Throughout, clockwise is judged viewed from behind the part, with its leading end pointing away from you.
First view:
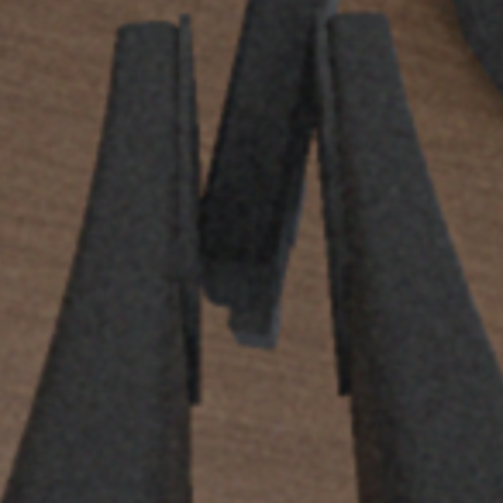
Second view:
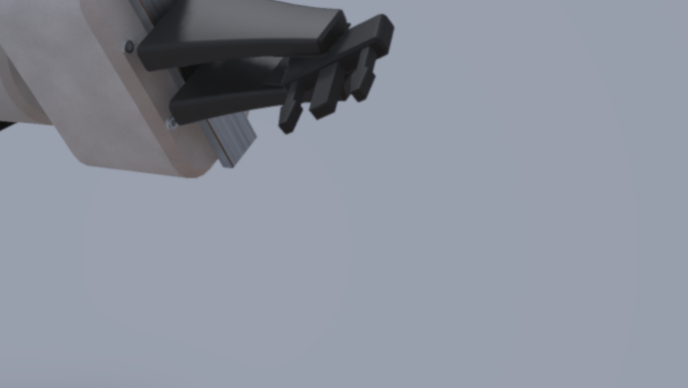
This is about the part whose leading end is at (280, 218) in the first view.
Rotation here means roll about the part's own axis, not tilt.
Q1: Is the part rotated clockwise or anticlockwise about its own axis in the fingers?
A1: clockwise
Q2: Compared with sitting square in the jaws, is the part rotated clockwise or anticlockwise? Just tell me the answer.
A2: clockwise
